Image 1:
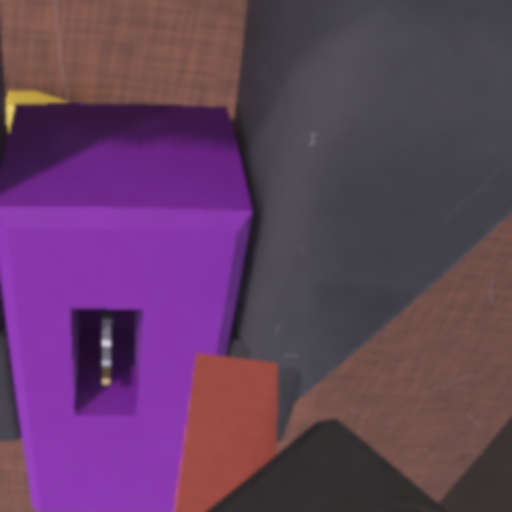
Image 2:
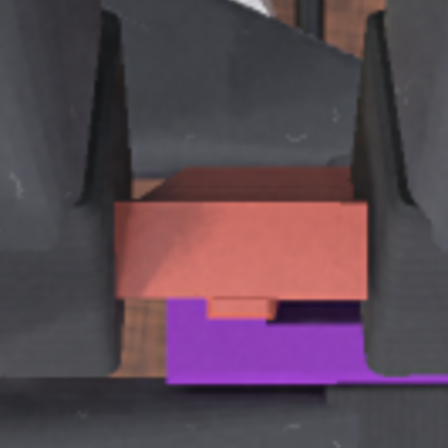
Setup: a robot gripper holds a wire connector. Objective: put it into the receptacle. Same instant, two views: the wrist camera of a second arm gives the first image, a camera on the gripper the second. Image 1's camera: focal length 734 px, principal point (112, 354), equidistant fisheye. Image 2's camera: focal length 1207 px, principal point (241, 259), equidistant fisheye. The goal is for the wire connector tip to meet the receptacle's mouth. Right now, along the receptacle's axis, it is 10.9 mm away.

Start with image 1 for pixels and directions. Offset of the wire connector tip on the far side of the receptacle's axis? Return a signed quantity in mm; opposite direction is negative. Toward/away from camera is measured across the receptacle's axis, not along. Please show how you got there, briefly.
Tip at (223, 425), receptacle at (106, 366)
Gap along the axis ≈ 10.9 mm
Pushed straight in, it lands at (209, 309)
Its miss has a component of 52.0 px closer to the camera
Scale that way ≈ 8.5 px/mm
Offset = 52.0 / 8.5 = 6.1 mm
Final answer: -6.1

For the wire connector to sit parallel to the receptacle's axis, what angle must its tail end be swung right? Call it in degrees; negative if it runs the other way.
9

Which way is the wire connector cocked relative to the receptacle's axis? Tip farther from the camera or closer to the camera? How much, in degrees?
7 degrees farther

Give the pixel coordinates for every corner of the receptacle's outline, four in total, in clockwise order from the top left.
(70, 308), (143, 309), (136, 416), (74, 415)

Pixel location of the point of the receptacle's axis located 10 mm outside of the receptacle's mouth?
(104, 468)

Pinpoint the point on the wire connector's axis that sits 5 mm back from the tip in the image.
(218, 484)

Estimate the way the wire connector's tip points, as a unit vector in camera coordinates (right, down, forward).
[0.16, -0.67, 0.73]

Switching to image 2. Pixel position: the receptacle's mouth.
(343, 293)

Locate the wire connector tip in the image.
(269, 198)

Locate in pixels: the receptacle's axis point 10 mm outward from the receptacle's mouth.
(355, 297)

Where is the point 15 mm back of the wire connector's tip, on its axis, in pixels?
(255, 222)

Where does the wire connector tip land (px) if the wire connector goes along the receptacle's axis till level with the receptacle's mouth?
(265, 204)

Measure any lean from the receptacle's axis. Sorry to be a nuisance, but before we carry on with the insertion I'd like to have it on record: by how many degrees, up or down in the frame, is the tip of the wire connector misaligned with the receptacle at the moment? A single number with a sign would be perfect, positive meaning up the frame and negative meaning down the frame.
+9°
